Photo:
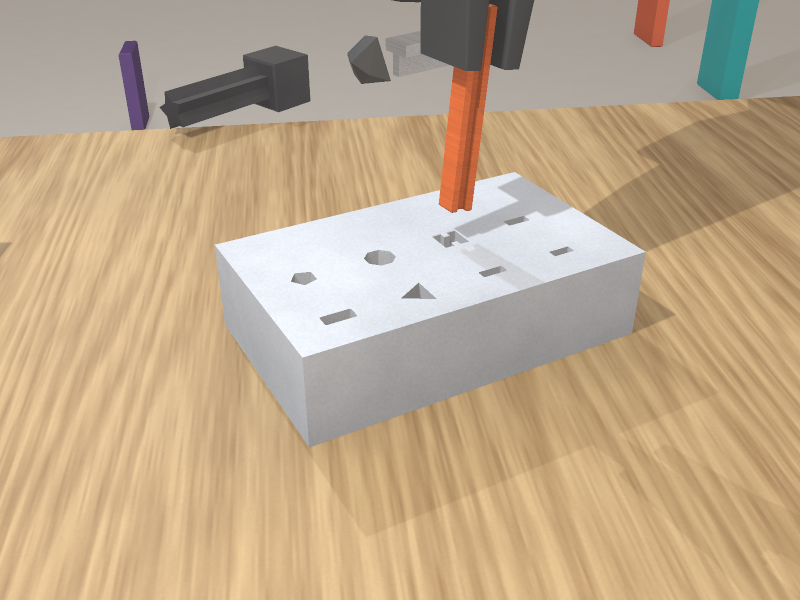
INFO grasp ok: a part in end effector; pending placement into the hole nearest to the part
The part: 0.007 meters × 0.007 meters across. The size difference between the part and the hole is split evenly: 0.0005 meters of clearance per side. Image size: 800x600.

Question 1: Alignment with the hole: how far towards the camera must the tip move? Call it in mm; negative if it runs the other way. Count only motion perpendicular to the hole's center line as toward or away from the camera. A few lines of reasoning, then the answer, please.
Tip at (454, 208), hole at (450, 238)
Gap along the axis ≈ 9.4 mm
Pushed straight in, it lands at (453, 236)
Its miss has a component of 2.0 px further from the camera
Scale that way ≈ 1.57 px/mm
Offset = 2.0 / 1.57 = 1.3 mm
Answer: 1.3

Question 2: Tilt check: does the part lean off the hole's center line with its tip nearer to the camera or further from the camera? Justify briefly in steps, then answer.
If it were straight, the part would be seen about 64° from end-on
It's seen about 71° from end-on
Its back end leans 71 - 64 = 7° further from the camera, so its tip points nearer to the camera
Answer: nearer

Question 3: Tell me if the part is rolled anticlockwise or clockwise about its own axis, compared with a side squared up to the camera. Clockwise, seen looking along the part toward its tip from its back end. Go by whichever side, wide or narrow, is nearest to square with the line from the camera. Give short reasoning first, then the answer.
Across its tip, its midline runs from (444, 209) to (465, 206)
Square to the camera, that would run from (443, 206) to (466, 209)
So it's rolled about 35° anticlockwise
Answer: anticlockwise

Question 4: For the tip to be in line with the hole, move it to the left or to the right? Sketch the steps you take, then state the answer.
Tip at (454, 208), hole at (450, 238)
Gap along the axis ≈ 9.4 mm
Pushed straight in, it lands at (453, 236)
Its miss has a component of 3.2 px to the right
Scale that way ≈ 3.36 px/mm
Offset = 3.2 / 3.36 = 1.0 mm
Answer: left
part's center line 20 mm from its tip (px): (462, 141)
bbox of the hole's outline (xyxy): [433, 230, 467, 246]
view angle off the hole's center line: 62 deg
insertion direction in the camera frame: [0.01, 0.84, 0.53]
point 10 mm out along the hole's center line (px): (451, 208)
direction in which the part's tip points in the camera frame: [-0.08, 0.89, 0.44]
